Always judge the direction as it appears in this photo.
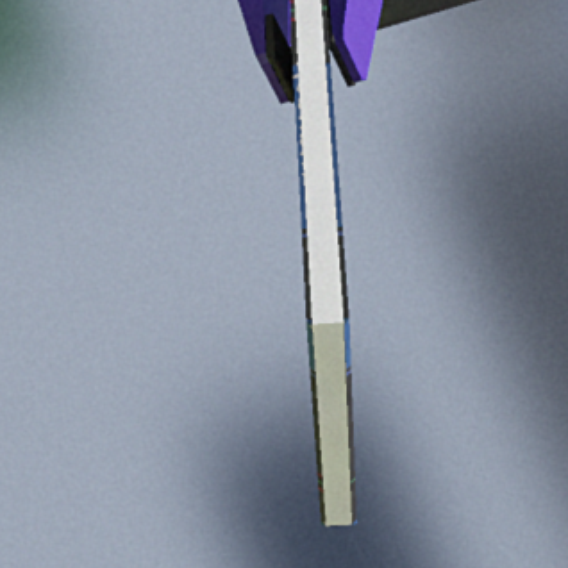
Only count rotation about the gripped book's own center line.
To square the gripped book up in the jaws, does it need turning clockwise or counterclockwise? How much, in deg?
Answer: Counterclockwise, 17.1°
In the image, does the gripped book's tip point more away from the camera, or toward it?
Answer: Toward
